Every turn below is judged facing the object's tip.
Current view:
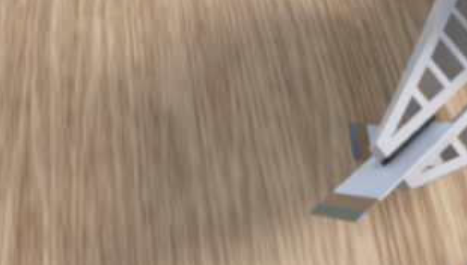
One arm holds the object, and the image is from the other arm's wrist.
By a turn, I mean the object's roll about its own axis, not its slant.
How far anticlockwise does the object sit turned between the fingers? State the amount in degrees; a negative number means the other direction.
-26
